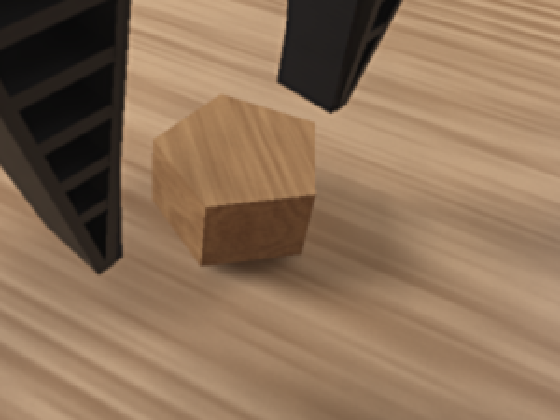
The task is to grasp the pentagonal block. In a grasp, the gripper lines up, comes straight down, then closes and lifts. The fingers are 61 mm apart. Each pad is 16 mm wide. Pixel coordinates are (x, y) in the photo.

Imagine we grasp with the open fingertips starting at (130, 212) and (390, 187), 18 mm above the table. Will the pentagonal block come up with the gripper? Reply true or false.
true
